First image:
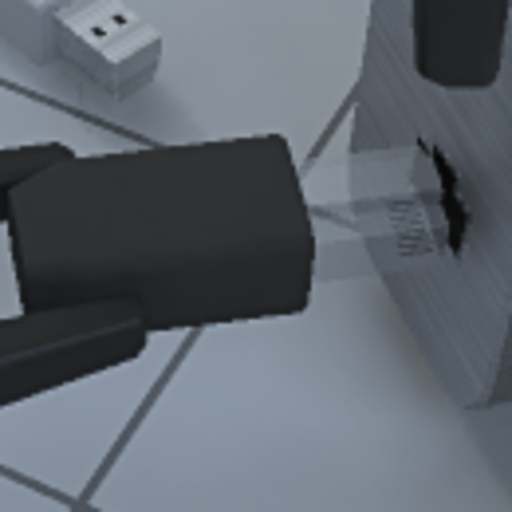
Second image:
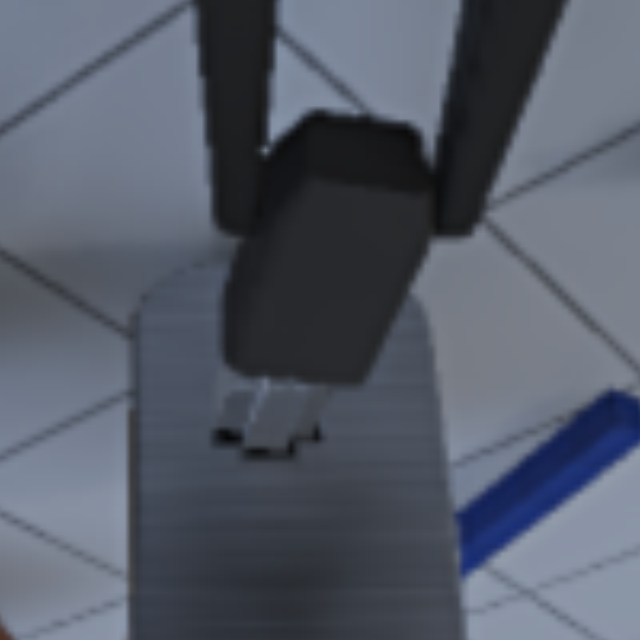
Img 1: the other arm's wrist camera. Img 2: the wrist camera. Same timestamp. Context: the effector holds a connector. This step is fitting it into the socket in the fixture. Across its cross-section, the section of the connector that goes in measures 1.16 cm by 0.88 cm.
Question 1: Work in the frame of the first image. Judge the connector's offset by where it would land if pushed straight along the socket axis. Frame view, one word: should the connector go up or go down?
up
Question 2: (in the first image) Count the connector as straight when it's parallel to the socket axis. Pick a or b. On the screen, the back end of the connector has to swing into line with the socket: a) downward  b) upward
a
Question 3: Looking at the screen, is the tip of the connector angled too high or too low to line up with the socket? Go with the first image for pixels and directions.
Too low
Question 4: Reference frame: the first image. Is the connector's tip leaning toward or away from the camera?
It's leaning toward the camera.
